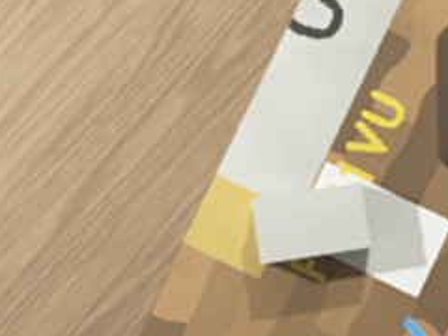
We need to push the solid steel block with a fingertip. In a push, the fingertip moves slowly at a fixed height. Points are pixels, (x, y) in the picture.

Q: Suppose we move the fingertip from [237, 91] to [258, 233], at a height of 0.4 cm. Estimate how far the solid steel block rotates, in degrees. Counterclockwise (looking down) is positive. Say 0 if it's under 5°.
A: 45
